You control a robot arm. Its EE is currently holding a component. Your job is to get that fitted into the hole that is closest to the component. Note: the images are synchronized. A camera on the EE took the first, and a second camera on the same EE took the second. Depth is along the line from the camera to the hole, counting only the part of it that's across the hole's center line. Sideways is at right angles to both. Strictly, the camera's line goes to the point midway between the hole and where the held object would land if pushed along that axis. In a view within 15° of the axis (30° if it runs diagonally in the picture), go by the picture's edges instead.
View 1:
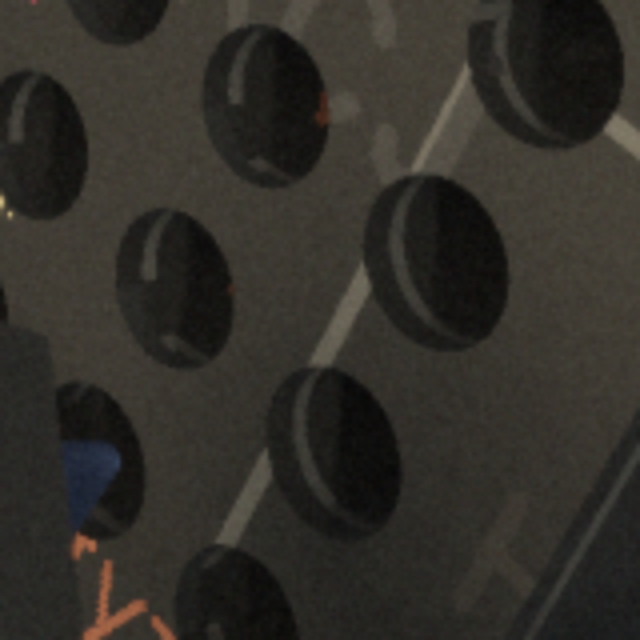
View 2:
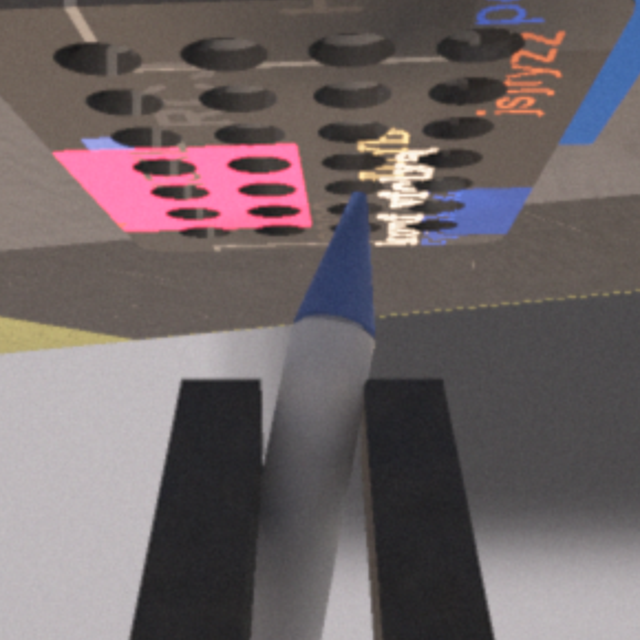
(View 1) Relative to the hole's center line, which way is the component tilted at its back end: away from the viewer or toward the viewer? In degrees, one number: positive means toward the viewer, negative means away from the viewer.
17
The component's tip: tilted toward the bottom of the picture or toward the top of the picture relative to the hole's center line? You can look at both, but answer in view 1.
Up
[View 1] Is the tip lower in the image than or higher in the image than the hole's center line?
Higher
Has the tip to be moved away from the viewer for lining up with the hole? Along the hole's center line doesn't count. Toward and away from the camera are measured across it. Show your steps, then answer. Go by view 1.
View 1: tip at x=105, y=459, hole at x=331, y=452
View 2: tip at x=359, y=195, hole at x=351, y=50
Let g be the gap along the axis, d the offset away from view 1's camera, and s the offset downward in view 1
s ≈ -3.2 mm
In view 1 it looks 12.7 mm out along the axis: 0.65 g + 0.76 d + 0.01 s = 12.7
In view 2 it looks 16.6 mm out along the axis: 0.93 g + 0.21 d - 0.31 s = 16.6
Solving: g = 16.1 mm, d = 3.0 mm
Answer: No
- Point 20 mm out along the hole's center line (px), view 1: x=111, y=520
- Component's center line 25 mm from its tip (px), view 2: x=322, y=390
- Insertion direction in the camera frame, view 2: [-0.02, -0.99, 0.10]
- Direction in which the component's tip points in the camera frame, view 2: [0.18, -0.93, 0.33]
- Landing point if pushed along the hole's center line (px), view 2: x=356, y=64
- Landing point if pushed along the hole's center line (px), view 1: x=280, y=410
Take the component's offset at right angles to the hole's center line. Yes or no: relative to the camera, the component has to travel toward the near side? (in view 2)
Yes
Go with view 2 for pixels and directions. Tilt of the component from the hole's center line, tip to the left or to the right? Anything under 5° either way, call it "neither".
Right
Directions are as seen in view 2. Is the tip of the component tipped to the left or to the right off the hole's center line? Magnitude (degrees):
11° right
